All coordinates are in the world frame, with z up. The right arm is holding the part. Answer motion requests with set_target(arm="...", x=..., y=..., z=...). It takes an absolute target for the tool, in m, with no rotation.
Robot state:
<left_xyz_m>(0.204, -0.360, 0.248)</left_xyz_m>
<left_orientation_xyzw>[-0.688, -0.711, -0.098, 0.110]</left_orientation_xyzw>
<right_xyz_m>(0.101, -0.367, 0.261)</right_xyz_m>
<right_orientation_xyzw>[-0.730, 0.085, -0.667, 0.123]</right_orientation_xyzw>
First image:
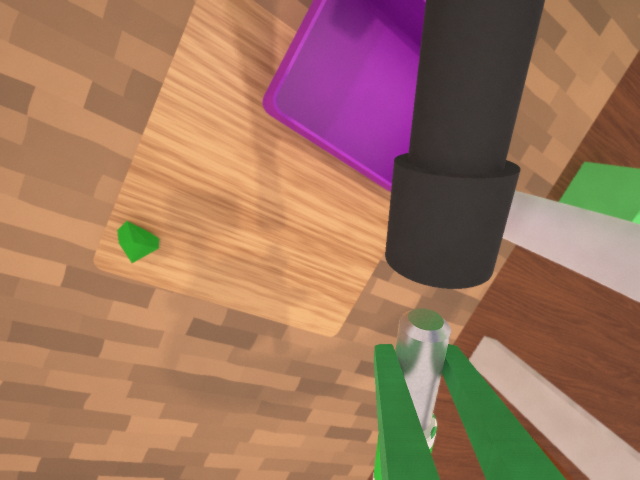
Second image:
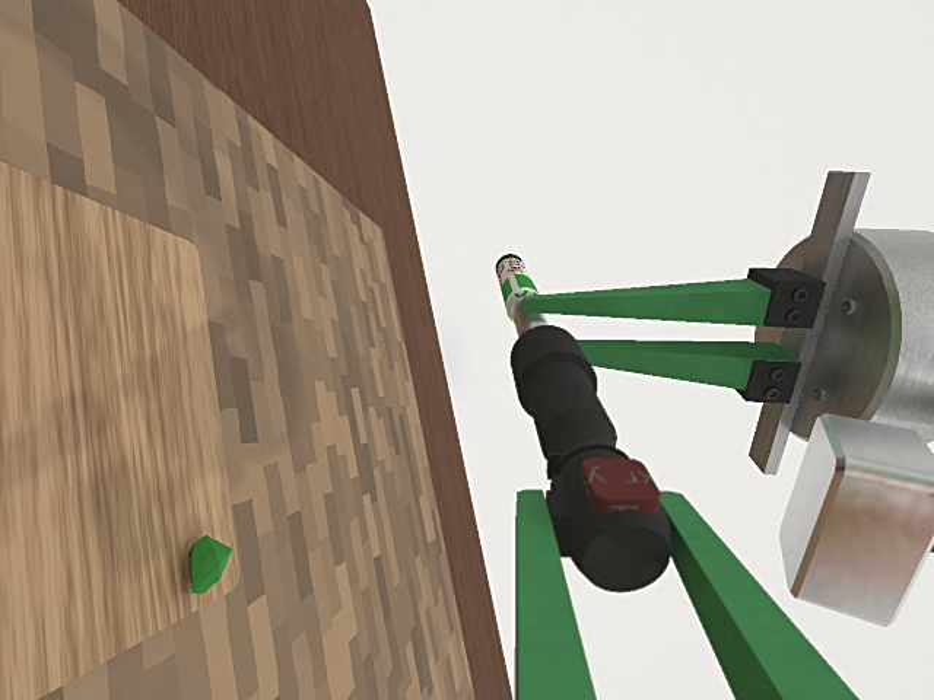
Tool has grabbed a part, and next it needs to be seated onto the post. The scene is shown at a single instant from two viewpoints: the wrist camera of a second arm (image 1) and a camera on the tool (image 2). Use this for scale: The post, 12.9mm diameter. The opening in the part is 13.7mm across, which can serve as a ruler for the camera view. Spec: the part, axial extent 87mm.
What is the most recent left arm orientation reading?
[-0.688, -0.711, -0.098, 0.110]

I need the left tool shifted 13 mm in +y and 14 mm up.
set_target(arm="left", x=0.204, y=-0.347, z=0.262)
